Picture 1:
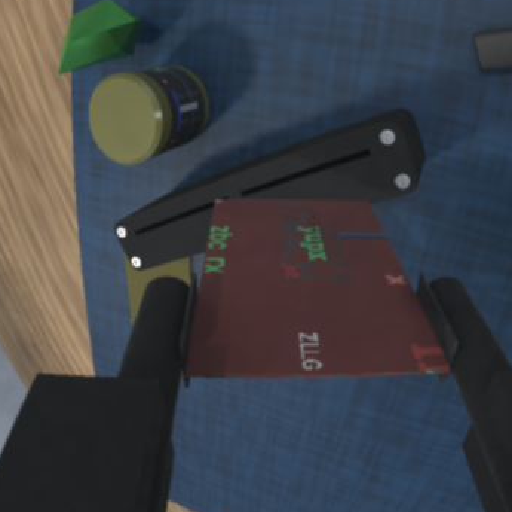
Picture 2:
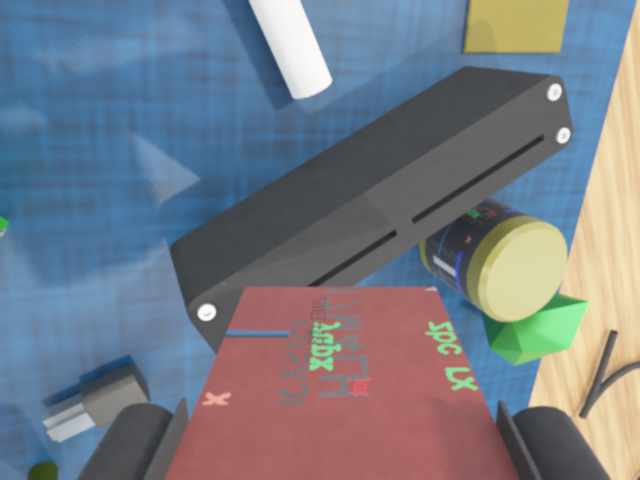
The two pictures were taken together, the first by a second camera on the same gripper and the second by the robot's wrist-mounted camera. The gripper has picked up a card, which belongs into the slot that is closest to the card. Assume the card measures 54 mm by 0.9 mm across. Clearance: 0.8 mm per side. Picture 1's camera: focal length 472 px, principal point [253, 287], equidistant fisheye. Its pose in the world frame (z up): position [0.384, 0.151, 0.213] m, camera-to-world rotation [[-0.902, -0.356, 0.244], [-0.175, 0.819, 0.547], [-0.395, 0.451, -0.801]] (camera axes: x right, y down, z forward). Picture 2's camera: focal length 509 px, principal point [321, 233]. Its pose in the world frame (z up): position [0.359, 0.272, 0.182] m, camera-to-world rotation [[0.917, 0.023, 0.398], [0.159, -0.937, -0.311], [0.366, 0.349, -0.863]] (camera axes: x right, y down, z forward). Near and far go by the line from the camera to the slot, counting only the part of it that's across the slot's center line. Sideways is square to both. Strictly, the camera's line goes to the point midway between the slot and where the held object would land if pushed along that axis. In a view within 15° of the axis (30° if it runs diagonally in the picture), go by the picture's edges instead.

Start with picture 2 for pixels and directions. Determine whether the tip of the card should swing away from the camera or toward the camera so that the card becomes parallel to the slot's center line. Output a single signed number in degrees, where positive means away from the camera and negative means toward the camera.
-17
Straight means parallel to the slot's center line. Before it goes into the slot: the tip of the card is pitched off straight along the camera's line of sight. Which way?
Away from the lens
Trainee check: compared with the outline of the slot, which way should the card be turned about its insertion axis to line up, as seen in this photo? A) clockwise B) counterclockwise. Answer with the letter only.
B
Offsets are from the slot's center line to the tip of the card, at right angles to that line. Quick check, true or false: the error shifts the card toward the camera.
True
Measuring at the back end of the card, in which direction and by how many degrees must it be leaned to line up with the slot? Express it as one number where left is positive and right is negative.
-16°
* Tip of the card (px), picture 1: [292, 200]
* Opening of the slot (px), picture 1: [302, 173]
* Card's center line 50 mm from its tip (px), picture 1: [306, 277]
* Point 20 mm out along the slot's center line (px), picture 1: [284, 188]
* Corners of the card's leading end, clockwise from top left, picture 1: [219, 199], [364, 200], [364, 203], [219, 201]
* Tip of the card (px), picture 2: [339, 288]
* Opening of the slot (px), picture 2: [325, 277]
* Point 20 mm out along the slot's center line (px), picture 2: [351, 307]
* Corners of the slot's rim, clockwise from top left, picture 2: [248, 323], [395, 229], [397, 234], [252, 328]
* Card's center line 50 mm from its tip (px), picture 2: [340, 396]
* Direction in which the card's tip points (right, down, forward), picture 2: [0.03, -0.31, 0.95]
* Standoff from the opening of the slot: 17 mm
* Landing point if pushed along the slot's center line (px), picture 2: [318, 264]
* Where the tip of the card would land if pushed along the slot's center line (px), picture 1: [306, 187]
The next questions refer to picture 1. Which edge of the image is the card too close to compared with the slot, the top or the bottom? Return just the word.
bottom
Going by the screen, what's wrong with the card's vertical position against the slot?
It's low
